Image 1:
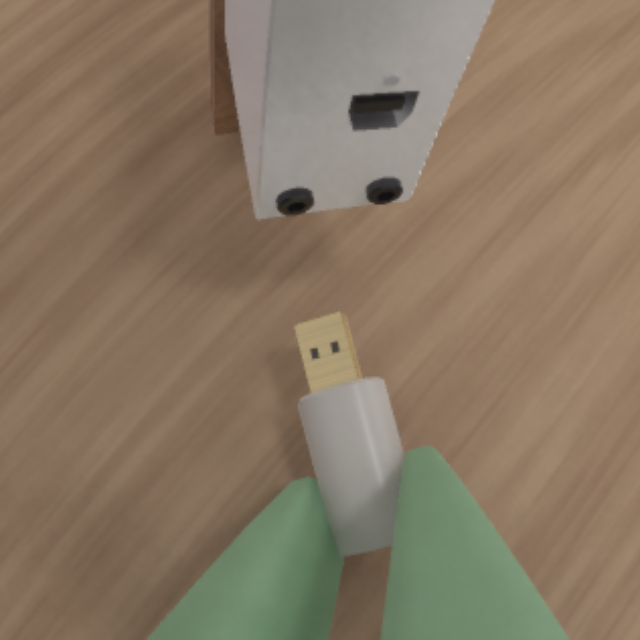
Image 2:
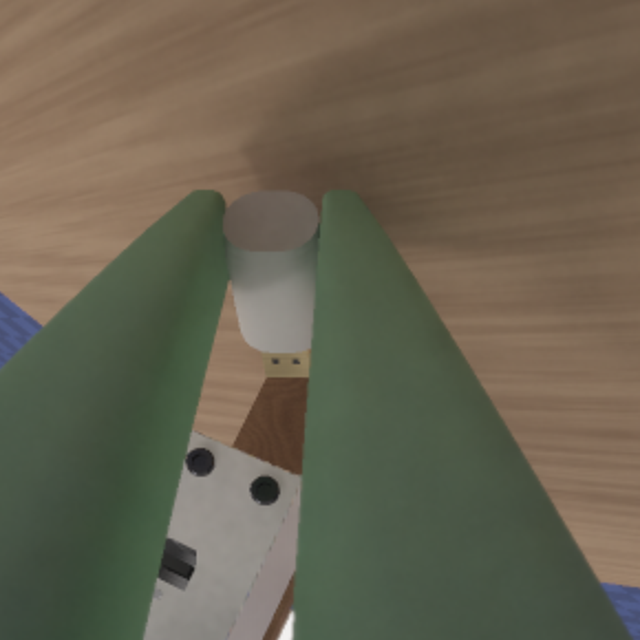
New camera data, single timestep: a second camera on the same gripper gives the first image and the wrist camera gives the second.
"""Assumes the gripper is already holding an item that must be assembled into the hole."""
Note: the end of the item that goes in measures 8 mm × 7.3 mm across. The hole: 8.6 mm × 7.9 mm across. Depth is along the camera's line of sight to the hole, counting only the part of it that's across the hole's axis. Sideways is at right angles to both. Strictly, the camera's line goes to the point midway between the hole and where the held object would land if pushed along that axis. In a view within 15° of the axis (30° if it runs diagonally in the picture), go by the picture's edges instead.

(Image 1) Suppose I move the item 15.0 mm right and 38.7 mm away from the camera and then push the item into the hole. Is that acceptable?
No. That move goes the wrong way. Swing the item's rear end 8.3 deg towards the camera, pivoting on its tip. Roll it 22.8 deg clockwise, as seen from its rear end. Shift the item 15.0 mm right and 38.7 mm towards the camera. Then push it straight in.
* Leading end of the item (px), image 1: x=322, y=320
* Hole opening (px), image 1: x=380, y=111
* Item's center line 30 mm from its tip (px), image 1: x=368, y=494
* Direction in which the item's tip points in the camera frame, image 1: [-0.26, -0.97, -0.01]
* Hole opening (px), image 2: x=172, y=562
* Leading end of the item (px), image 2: x=289, y=361
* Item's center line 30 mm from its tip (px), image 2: x=275, y=257
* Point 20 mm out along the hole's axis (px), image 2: x=146, y=540
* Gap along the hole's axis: 11.6 mm
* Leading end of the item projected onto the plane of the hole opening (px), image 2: x=293, y=384
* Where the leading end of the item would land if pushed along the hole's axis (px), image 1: x=309, y=259

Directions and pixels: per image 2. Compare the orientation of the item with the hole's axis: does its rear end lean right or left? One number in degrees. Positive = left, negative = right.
-4.0
